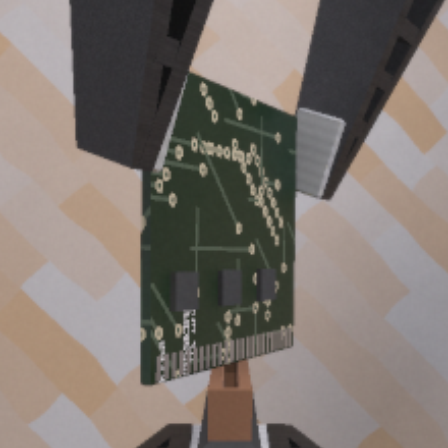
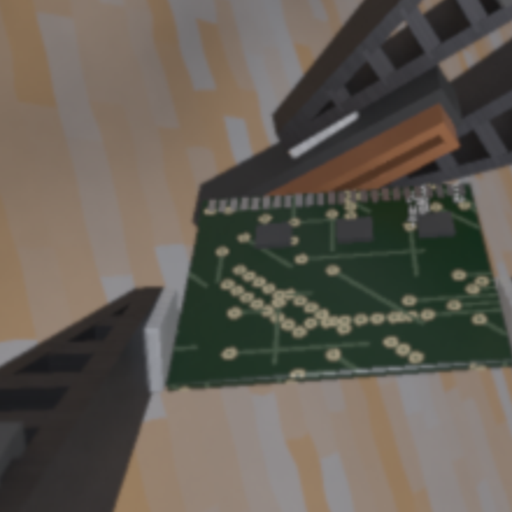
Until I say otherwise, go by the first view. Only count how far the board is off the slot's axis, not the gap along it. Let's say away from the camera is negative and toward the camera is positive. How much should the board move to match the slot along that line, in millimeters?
-3 mm
